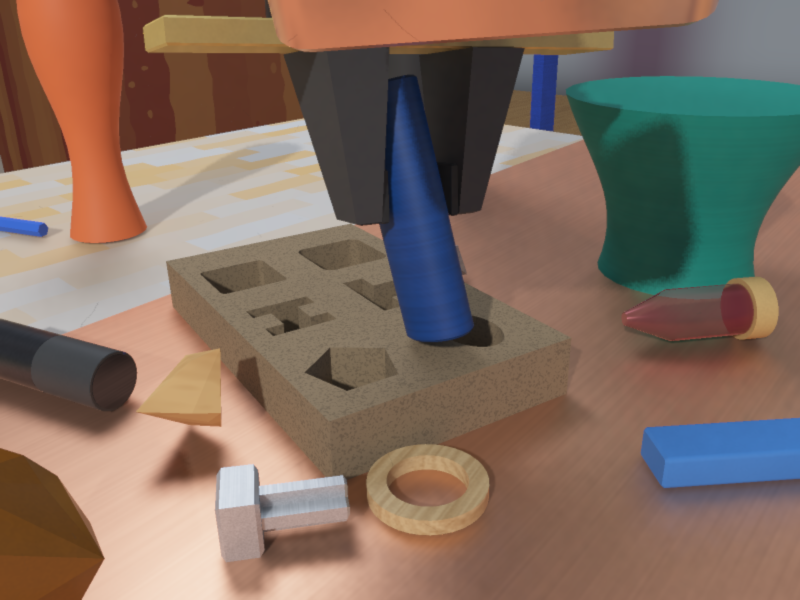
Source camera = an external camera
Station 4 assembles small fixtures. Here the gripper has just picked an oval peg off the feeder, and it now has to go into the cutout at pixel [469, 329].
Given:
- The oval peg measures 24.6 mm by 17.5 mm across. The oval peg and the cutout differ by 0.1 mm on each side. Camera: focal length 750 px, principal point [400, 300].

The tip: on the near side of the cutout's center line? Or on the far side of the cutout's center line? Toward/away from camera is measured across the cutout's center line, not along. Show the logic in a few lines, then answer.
Tip at [440, 331], cutout at [469, 329]
Gap along the axis ≈ 5.4 mm
Pushed straight in, it lands at [440, 348]
Its miss has a component of 19.3 px to the near side
Scale that way ≈ 1.52 px/mm
Offset = 19.3 / 1.52 = 12.7 mm
Answer: Near side
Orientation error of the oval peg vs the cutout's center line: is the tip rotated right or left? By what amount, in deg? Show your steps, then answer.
Tip at [440, 331]
50 mm back along its center line: [398, 158]
If it were straight, that would be at [441, 158]
The difference has a component of 44.5 px left
At about 3.76 px/mm, that's 44.5 / 3.76 = 11.8 mm
Its tail end leans asin(11.8 / 50) = 14° that way, so its tip points right
Answer: Right, 14 degrees
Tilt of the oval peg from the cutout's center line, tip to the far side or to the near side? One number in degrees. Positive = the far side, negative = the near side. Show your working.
If it were straight, the oval peg would be seen about 64° from end-on
It's seen about 75° from end-on
Its tail end leans 75 - 64 = 11° to the far side, so its tip points to the near side
Answer: -11
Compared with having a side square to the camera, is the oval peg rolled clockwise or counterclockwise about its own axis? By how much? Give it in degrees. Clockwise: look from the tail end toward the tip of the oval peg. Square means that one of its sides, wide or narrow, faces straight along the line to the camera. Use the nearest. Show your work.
Across its tip, its midline runs from [416, 340] to [462, 322]
Square to the camera, that would run from [413, 338] to [467, 325]
So it's rolled about 28° counterclockwise
Answer: Counterclockwise, 28 degrees
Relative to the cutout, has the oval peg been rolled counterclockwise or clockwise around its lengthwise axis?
Clockwise
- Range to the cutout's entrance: 22.9 cm
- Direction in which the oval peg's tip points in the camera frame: [0.24, 0.95, 0.21]
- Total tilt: 17 degrees
